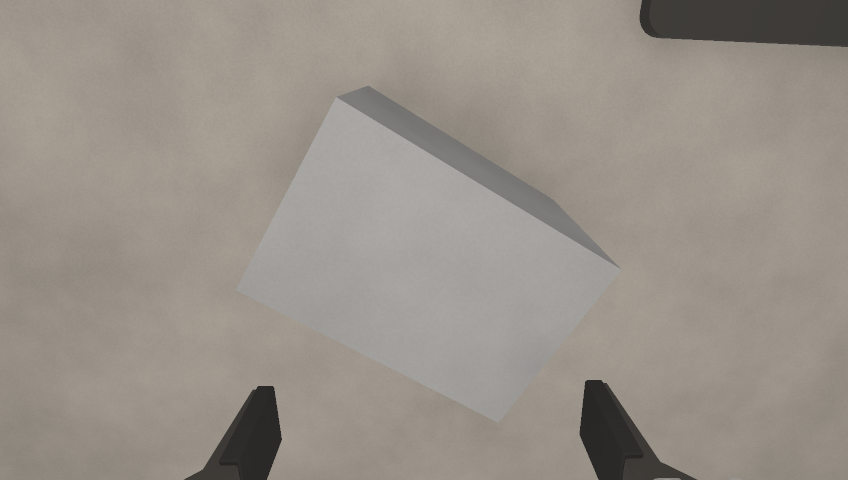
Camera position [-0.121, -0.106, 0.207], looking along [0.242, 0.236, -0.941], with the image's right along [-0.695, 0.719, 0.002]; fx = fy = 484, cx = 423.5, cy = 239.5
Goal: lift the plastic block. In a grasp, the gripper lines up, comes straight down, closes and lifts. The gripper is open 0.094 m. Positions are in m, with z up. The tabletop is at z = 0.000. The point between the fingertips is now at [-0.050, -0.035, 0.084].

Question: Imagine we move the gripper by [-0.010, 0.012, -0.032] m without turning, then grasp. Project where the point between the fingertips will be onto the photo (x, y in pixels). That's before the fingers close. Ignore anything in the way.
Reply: [472, 356]

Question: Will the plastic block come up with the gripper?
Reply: No.

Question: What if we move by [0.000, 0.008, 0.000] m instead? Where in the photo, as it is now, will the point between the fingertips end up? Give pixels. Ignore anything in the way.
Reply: [449, 425]
